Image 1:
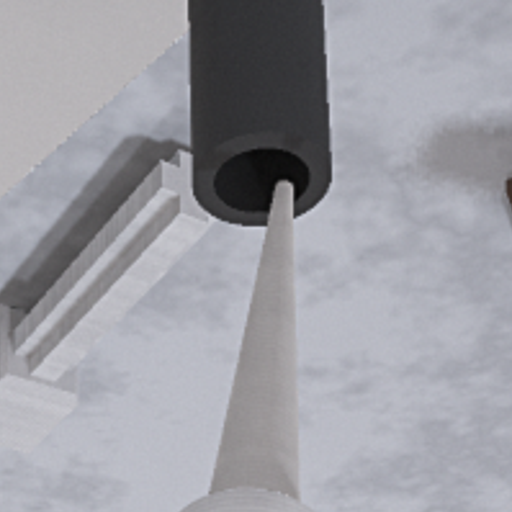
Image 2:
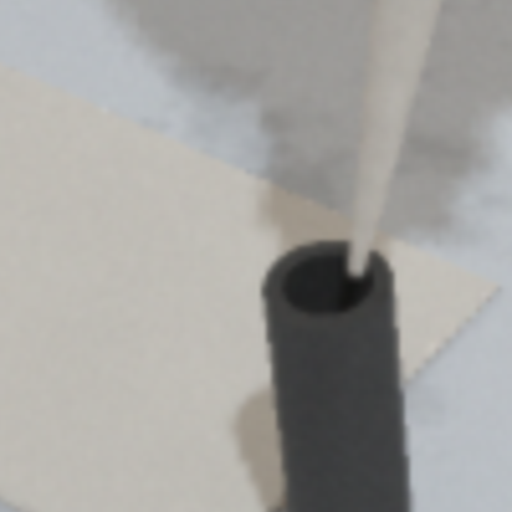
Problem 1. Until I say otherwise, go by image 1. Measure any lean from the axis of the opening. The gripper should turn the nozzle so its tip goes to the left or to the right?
So the tip goes to the left.
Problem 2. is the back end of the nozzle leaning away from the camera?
no
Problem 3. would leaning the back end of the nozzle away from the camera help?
yes
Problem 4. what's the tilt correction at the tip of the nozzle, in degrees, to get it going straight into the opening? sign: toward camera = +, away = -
+14°
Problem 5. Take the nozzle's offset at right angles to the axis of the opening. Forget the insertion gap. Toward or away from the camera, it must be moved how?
Away from the camera
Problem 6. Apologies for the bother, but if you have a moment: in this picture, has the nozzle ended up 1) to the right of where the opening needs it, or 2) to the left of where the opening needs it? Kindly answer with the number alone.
1
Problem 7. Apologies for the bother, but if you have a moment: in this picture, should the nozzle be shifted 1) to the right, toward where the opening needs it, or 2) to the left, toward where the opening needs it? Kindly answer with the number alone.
2
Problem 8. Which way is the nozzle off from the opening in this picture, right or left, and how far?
Right, 2.2 mm
